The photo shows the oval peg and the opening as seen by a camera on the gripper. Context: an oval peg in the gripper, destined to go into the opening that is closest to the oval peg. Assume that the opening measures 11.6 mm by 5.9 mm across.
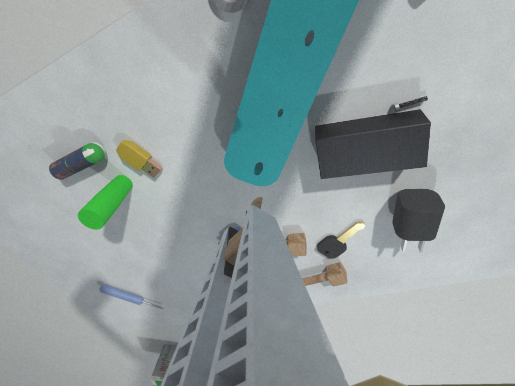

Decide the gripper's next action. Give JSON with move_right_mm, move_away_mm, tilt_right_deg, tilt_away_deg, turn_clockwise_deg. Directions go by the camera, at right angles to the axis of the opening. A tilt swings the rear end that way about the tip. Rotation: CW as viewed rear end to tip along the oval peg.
{"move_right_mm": -4.3, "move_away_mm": -0.7, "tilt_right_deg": 0, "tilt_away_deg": 3, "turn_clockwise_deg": -20}

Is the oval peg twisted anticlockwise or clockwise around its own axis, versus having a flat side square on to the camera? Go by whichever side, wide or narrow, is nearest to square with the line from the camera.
Clockwise
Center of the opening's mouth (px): x=258, y=168
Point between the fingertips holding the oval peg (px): x=249, y=224
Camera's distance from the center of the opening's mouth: 21.2 cm
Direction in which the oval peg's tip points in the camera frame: [0.12, -0.55, 0.83]
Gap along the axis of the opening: 36 mm
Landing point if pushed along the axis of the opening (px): x=264, y=171
